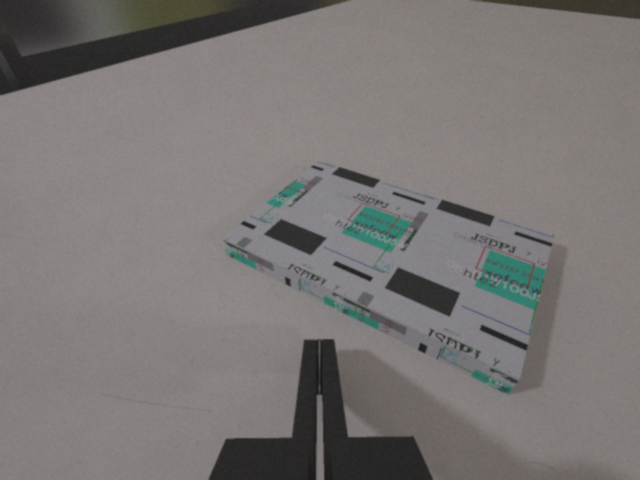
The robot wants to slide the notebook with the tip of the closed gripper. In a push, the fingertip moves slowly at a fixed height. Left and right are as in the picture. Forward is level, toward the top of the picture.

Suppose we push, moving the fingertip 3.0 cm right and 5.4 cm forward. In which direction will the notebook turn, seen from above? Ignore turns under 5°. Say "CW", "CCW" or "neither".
neither
